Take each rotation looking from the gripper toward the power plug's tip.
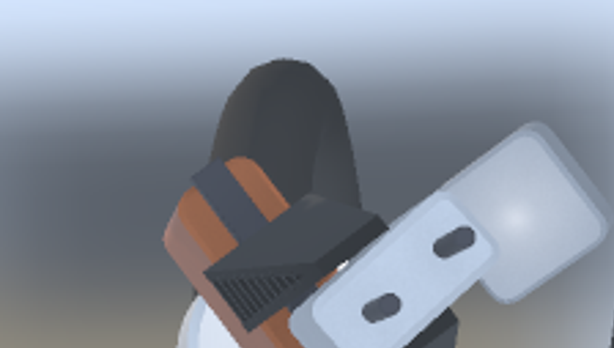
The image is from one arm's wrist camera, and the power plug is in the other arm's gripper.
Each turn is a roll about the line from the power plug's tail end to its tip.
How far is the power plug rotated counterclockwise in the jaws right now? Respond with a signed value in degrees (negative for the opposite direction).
-5
